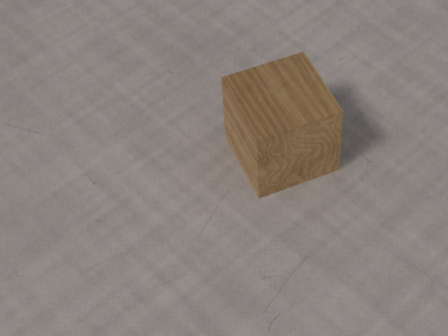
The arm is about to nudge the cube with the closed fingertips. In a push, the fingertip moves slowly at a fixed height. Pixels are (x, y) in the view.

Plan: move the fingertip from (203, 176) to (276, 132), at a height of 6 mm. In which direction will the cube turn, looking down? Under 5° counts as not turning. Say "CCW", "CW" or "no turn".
CW

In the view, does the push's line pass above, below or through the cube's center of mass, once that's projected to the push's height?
Above it

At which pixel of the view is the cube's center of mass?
(281, 124)

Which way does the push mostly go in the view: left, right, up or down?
right
